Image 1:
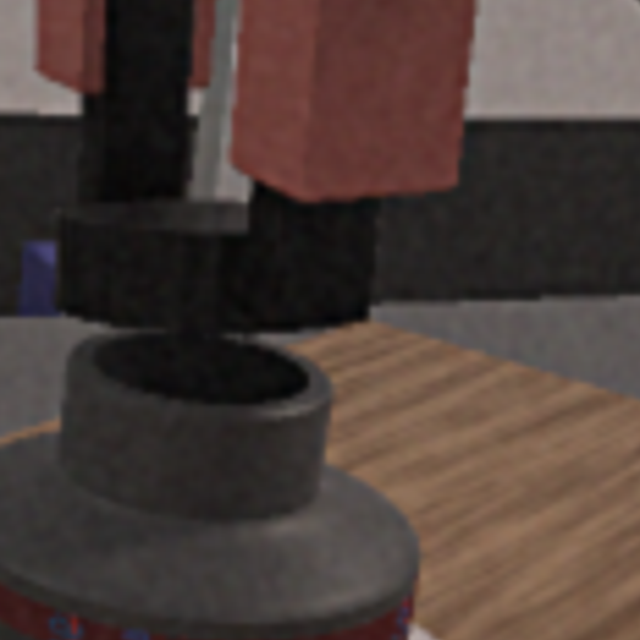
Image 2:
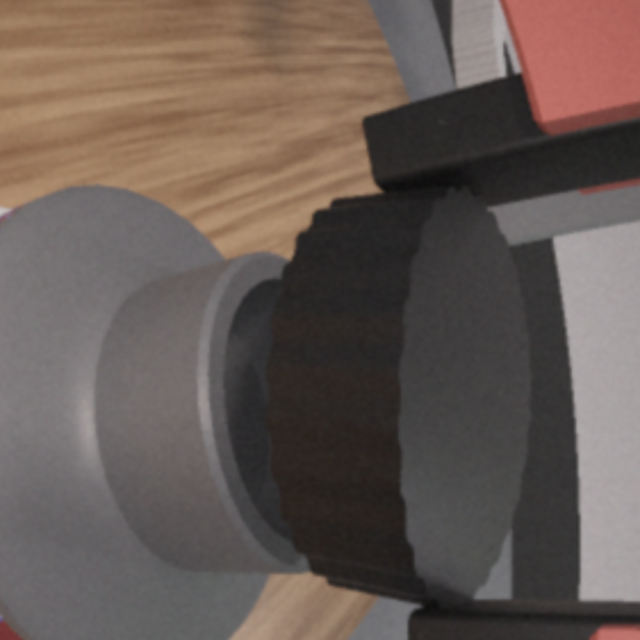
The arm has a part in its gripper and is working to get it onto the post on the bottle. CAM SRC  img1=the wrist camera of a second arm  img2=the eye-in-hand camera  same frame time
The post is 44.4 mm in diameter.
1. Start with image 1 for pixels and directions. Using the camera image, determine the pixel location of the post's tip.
(200, 366)
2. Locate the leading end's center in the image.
(208, 309)
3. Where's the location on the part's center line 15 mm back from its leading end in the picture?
(211, 218)
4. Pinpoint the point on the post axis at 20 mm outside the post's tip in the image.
(213, 251)
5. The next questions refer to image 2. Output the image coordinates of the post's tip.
(301, 410)
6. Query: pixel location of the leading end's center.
(368, 393)
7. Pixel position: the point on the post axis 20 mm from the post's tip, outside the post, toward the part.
(434, 393)
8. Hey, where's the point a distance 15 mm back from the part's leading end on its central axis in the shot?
(475, 399)
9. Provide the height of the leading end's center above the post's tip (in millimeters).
10 mm
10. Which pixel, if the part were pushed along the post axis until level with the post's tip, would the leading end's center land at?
(301, 402)
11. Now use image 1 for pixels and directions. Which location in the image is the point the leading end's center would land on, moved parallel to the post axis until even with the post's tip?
(201, 369)
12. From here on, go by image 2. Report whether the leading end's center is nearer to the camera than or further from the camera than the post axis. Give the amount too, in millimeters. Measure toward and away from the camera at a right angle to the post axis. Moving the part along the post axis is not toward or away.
further, 1 mm
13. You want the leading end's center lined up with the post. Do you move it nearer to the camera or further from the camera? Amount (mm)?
nearer, 1 mm
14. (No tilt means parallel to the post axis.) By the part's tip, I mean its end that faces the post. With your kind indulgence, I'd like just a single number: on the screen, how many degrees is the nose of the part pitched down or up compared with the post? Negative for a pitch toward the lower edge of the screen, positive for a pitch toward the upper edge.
+9°
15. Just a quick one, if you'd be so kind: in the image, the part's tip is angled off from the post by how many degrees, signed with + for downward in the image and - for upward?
-9°
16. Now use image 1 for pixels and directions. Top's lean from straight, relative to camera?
8° away from the camera.
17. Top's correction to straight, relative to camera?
8° toward the camera.
